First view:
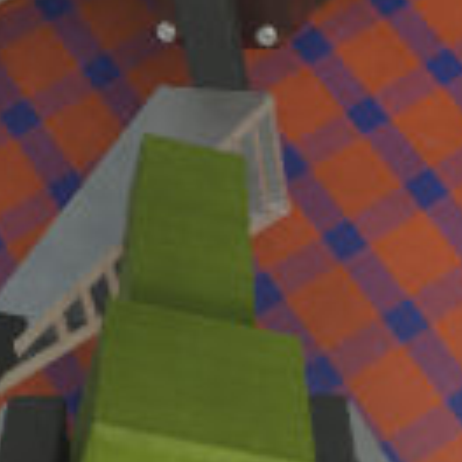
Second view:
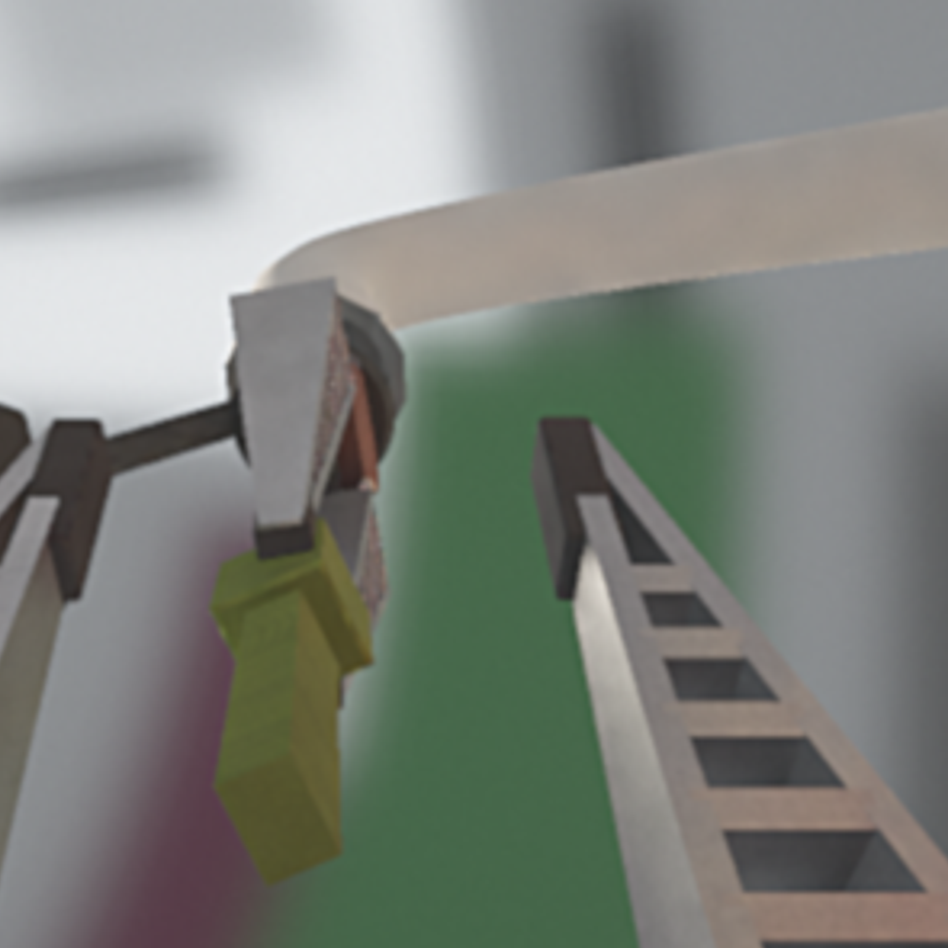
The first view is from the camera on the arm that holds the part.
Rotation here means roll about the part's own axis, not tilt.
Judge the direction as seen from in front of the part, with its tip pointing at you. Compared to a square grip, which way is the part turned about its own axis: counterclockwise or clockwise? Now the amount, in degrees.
Counterclockwise, 15°
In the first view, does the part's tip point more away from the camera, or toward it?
Away
